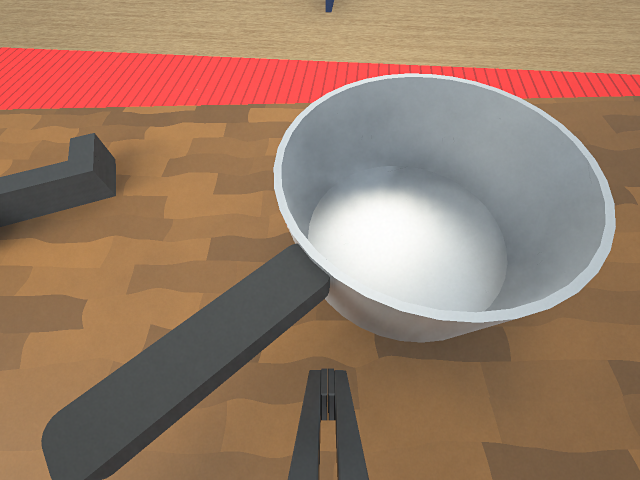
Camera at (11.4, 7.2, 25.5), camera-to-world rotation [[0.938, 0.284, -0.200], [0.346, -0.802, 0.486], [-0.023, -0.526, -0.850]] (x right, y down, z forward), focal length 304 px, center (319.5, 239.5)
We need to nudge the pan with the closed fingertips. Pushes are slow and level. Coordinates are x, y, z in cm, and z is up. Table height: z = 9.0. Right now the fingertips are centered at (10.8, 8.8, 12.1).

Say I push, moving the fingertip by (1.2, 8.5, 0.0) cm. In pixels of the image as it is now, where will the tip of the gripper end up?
(402, 225)

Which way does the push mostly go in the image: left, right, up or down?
up

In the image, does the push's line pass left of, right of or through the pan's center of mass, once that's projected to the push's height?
Through it

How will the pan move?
It slides along with almost no turn.

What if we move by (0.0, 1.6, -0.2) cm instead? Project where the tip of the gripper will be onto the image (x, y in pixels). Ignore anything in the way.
(340, 342)

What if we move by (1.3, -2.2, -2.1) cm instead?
(338, 452)

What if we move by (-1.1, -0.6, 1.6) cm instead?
(292, 380)
